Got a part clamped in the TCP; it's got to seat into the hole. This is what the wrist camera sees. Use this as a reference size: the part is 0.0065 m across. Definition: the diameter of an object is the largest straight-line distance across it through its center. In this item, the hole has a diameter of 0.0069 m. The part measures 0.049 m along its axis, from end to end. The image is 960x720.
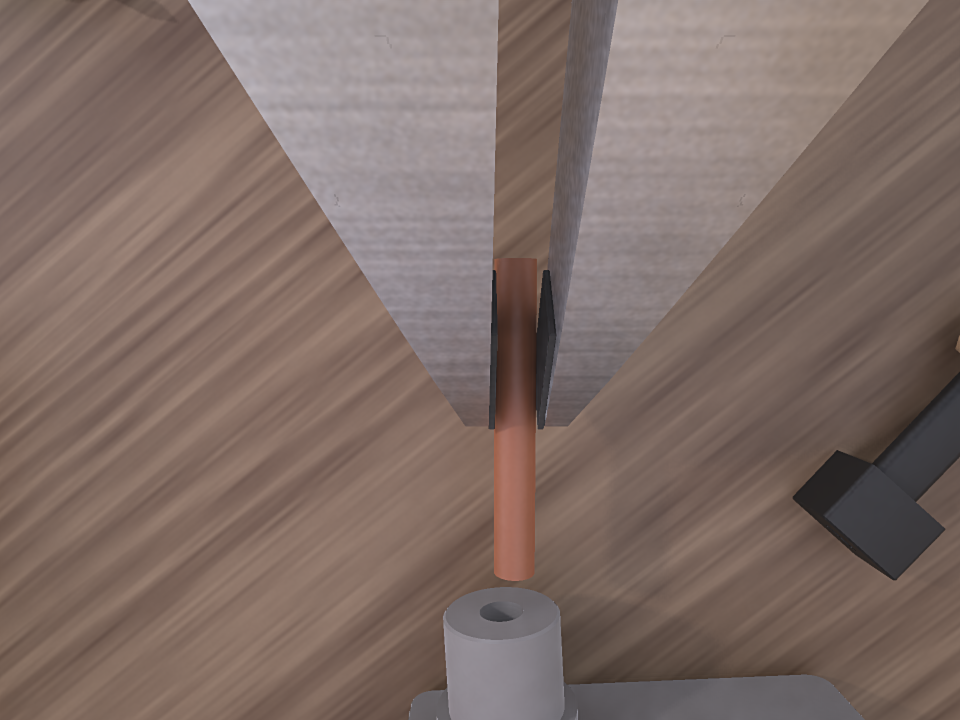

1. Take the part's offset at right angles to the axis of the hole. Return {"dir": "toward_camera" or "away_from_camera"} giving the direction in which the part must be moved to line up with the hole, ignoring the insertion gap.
{"dir": "toward_camera"}
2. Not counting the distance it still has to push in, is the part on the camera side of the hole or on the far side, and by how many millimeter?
On the far side, 1.8 mm.
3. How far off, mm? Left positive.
-2.4 mm
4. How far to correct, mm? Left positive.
2.4 mm
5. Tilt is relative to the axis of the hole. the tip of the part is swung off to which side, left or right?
left
